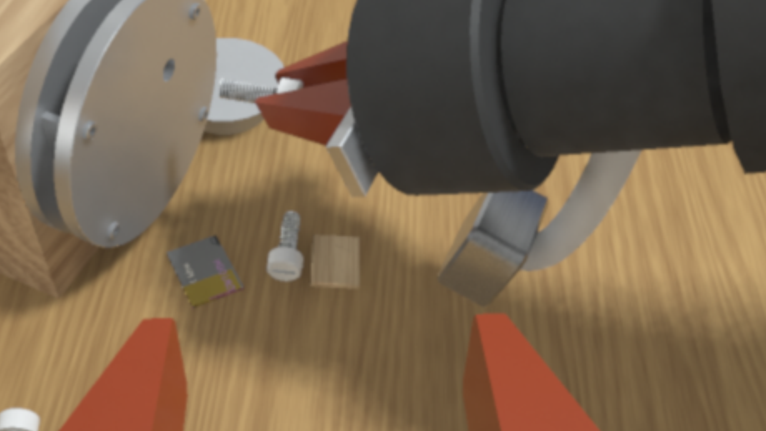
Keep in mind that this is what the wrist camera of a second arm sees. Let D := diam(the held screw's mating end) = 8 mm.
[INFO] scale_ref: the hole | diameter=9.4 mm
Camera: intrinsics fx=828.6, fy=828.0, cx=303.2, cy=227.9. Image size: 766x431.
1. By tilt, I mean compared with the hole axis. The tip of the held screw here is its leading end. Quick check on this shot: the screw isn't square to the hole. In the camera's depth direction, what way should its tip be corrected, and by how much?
Away from the camera, 8°
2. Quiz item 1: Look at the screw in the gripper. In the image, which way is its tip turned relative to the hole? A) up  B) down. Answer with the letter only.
B
